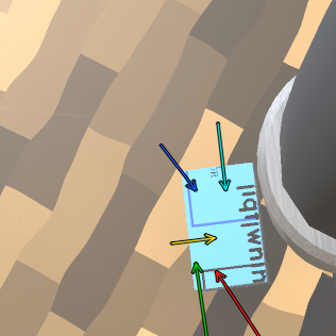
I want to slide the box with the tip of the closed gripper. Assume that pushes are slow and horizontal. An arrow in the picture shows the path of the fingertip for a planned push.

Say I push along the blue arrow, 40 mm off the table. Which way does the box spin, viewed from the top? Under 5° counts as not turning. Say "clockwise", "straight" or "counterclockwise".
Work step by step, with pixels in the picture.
The push goes from [160, 145] to [195, 189].
In the picture, it goes mostly down.
The center of mass is at [228, 230].
The push's line passes through the center of mass.
Pushing down, through the center of mass, slides it with almost no turn.
Answer: straight
